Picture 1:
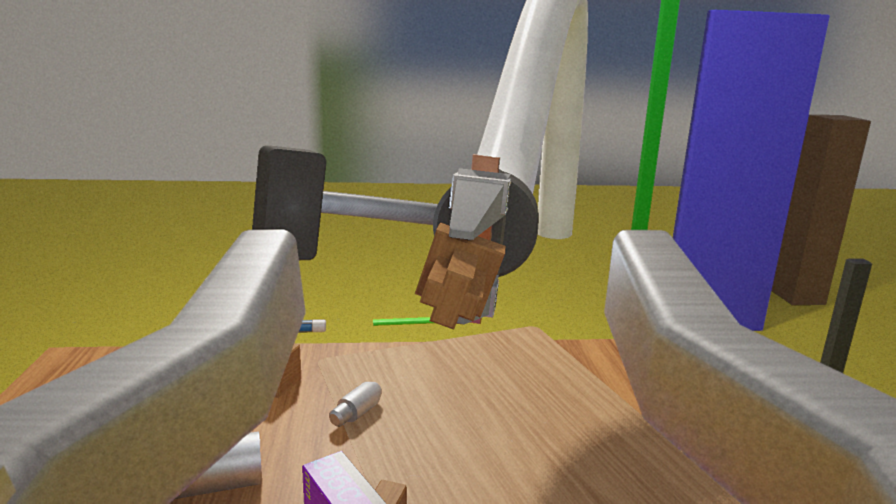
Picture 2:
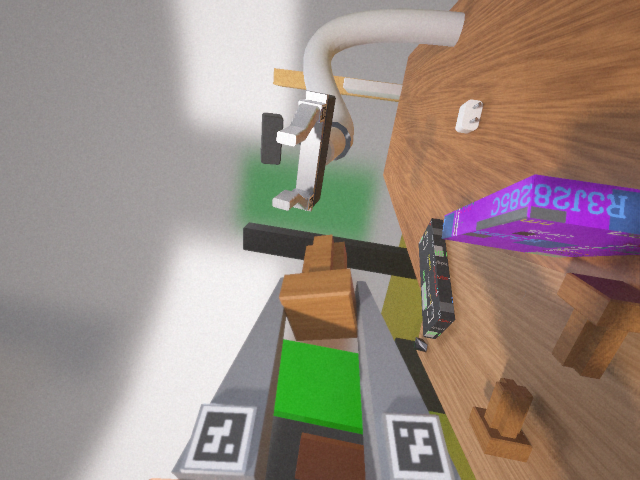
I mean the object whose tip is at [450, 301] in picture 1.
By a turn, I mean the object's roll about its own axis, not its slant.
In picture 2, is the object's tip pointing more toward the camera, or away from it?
away
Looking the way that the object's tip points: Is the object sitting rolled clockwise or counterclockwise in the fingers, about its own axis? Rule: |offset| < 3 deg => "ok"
counterclockwise
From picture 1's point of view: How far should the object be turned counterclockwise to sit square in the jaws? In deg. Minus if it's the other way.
13
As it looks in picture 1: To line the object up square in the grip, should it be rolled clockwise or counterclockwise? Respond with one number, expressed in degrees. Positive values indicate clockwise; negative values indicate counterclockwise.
-13
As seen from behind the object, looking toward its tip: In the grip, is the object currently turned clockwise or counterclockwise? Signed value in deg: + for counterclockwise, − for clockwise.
13
